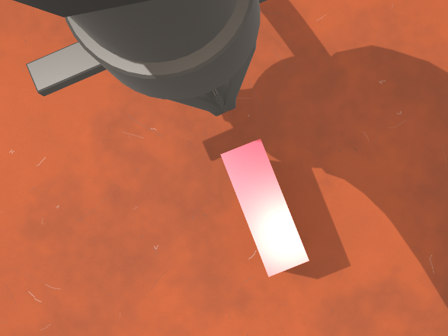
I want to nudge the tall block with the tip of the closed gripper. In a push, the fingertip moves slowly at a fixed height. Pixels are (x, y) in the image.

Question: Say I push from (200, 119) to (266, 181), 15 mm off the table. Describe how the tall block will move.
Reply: It slides, and turns clockwise by about 5° (seen from above).
